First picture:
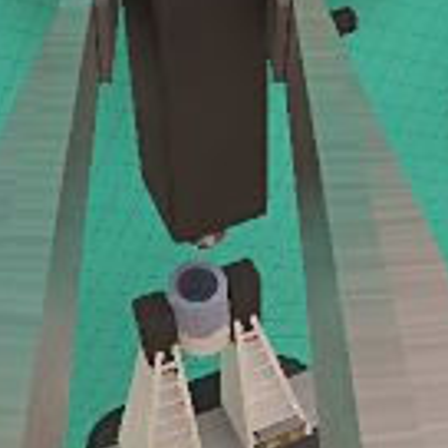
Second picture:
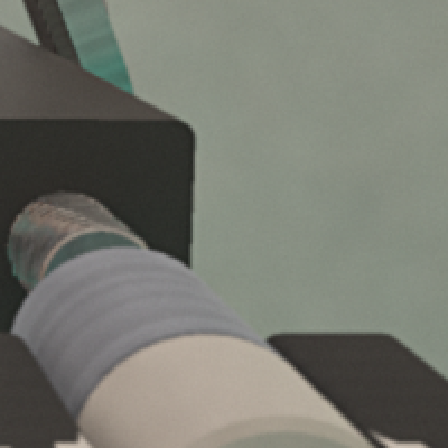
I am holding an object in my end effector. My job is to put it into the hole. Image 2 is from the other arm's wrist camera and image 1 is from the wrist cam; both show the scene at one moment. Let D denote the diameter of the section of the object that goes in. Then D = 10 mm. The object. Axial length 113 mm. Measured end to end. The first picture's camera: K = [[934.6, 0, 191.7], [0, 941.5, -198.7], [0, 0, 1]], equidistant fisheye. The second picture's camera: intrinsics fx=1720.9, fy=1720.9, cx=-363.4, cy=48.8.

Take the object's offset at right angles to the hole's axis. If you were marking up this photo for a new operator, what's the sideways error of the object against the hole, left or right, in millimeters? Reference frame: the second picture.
Right, 4 mm

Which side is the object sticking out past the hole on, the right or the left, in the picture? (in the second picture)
right

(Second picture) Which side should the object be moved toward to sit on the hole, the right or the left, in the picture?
left

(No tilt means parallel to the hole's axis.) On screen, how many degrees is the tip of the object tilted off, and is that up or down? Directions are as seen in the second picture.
5°, up

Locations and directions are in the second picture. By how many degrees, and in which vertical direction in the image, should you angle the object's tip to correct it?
5° down

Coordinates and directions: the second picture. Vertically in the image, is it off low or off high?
Low

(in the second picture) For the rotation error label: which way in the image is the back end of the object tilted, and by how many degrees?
Right, 3°

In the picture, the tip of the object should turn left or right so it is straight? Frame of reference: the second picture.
right
